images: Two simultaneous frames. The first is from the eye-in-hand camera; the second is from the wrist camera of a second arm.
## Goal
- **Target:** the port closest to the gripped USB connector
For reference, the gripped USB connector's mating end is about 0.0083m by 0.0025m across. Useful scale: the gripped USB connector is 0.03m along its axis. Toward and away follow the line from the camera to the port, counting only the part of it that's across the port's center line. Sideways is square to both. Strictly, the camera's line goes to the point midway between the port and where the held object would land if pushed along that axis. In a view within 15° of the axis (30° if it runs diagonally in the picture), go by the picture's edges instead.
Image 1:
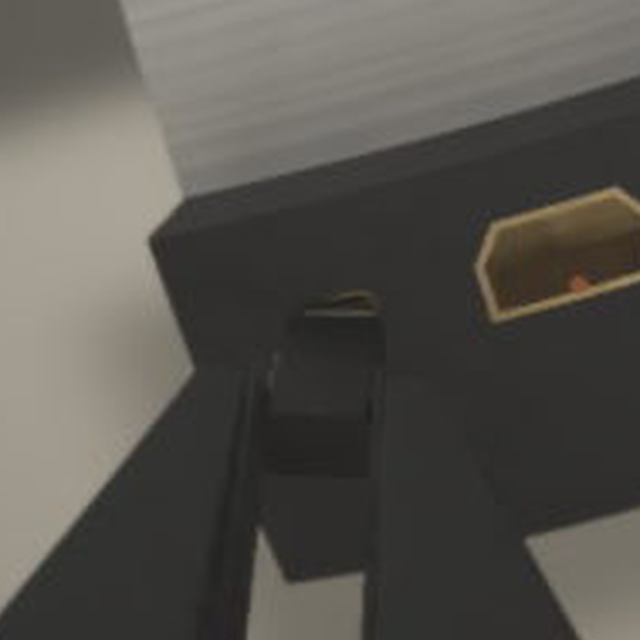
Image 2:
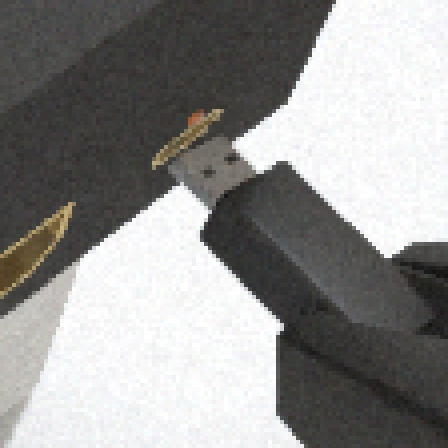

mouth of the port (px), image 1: (337, 312)
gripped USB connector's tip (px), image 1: (341, 318)
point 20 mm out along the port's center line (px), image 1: (314, 382)
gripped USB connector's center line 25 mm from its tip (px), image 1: (321, 422)
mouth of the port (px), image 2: (186, 137)
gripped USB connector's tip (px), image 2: (194, 152)
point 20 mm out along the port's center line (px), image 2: (318, 272)
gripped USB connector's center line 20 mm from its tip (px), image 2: (327, 285)
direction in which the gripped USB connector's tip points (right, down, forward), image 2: [-0.60, -0.71, 0.37]
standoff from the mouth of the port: 1.9 mm
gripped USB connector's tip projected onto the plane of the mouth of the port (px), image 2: (182, 139)
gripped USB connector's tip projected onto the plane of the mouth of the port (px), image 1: (343, 312)

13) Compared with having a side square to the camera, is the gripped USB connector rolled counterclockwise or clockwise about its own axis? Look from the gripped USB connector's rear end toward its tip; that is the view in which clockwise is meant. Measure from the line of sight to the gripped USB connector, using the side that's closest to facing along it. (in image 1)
counterclockwise

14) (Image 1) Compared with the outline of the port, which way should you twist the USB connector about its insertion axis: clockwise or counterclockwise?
Twist it counterclockwise.

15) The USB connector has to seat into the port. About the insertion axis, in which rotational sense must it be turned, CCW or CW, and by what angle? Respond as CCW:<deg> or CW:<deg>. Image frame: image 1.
CCW:16

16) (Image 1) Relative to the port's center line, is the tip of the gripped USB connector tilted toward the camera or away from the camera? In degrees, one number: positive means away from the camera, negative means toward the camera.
-2

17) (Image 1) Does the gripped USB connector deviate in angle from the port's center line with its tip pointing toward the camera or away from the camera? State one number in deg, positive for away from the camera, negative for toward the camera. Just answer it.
-2

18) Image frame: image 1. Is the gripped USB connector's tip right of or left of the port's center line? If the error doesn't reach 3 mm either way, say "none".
none

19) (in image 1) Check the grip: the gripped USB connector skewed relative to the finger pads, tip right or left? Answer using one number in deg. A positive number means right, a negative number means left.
-1

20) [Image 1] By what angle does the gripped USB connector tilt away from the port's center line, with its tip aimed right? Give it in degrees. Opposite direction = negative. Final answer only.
-3

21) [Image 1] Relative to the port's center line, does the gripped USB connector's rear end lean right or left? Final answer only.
right

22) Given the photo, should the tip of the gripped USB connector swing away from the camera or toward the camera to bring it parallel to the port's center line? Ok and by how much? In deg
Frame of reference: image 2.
toward, 3 deg

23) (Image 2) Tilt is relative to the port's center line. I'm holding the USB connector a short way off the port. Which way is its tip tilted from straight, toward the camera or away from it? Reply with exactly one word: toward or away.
away
